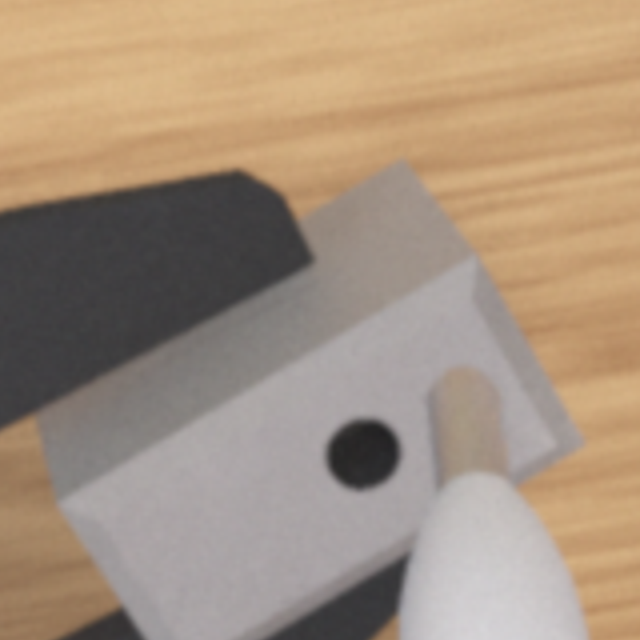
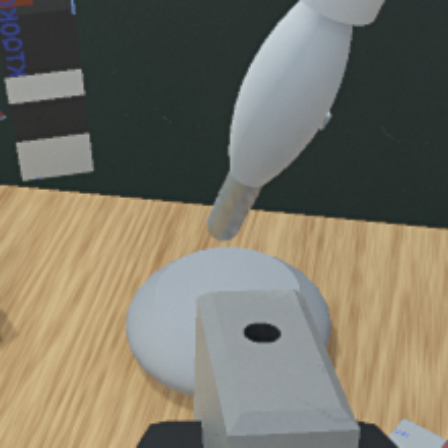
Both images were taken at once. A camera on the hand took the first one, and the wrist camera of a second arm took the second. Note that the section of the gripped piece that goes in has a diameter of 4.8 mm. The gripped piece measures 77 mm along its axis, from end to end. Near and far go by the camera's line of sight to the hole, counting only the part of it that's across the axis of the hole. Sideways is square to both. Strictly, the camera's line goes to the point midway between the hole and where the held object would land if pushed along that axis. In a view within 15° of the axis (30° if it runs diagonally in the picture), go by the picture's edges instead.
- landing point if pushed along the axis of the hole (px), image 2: [216, 304]
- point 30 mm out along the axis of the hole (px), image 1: [452, 622]
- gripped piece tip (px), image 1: [462, 387]

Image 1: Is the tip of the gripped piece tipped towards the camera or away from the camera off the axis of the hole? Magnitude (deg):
16.8° towards

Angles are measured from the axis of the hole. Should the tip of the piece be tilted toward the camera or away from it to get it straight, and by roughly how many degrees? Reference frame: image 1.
Away from the camera, 16.8°
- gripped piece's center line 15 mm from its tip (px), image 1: [481, 549]
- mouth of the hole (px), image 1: [363, 454]
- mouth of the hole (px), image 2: [262, 332]

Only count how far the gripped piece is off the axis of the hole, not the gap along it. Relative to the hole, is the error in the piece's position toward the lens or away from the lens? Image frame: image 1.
Toward the lens

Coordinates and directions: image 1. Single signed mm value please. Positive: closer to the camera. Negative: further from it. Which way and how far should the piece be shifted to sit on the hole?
-5.3
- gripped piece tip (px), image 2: [219, 232]
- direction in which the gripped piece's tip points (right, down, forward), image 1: [-0.11, -0.64, 0.76]

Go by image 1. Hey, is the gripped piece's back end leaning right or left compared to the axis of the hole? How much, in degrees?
16.0° left

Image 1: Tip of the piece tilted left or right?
Right
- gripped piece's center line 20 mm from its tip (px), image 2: [274, 120]
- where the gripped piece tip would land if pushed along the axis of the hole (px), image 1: [426, 332]
